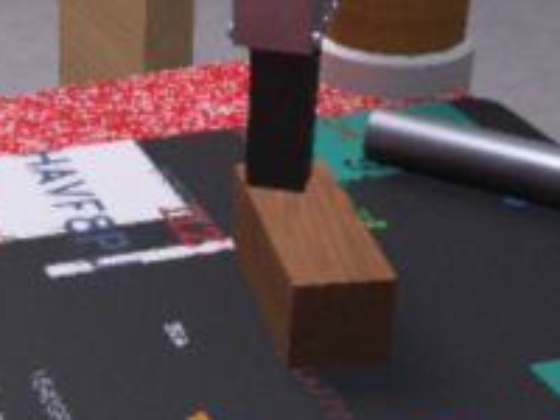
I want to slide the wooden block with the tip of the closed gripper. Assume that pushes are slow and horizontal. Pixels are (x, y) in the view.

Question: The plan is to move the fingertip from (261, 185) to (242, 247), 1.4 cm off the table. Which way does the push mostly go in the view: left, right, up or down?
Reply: down

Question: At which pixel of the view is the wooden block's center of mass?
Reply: (307, 258)

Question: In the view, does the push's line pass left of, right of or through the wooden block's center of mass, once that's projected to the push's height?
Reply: Left of it

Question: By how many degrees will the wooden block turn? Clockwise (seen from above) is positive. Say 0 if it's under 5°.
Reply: -19
